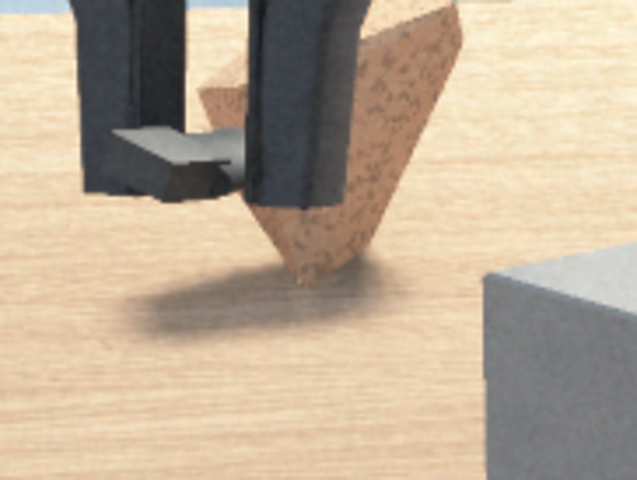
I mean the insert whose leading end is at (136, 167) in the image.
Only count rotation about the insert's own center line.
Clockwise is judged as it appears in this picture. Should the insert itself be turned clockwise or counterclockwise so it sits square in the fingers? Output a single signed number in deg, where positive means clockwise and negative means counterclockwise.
-18.9
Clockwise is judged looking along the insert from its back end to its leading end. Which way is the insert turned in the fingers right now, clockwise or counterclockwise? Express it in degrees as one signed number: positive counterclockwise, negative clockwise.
18.9
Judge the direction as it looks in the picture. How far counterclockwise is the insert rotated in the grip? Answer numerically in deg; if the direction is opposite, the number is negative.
-18.9
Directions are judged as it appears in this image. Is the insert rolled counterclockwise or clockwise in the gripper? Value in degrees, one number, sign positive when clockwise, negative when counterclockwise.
18.9
